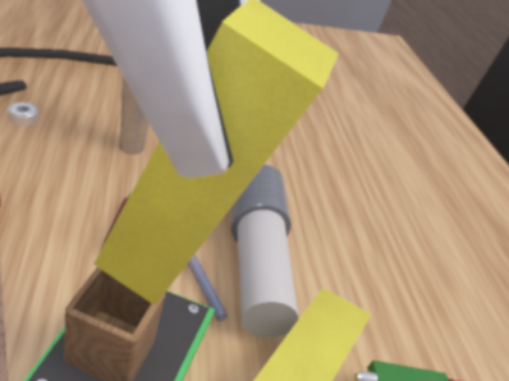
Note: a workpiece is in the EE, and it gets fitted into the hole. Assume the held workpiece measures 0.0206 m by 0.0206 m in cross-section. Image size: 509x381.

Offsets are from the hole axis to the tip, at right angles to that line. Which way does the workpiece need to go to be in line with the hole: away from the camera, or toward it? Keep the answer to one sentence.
It needs to go away from the camera.

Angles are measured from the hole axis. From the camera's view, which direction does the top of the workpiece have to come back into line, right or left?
Left

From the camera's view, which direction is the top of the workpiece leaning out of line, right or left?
Right

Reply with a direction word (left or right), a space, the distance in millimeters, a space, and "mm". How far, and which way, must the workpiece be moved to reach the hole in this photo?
left 5 mm

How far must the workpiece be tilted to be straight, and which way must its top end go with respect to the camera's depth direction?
4 degrees, top end away from the camera
